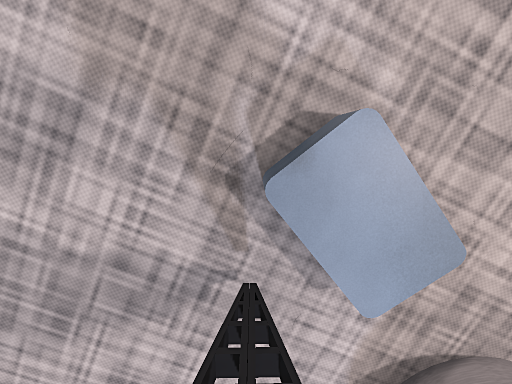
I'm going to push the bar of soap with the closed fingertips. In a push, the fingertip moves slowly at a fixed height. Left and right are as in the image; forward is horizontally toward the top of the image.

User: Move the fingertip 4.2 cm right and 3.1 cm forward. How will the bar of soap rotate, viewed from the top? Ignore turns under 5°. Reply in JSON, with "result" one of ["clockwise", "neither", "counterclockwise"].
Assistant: {"result": "neither"}

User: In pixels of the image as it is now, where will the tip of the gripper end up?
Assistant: (330, 234)
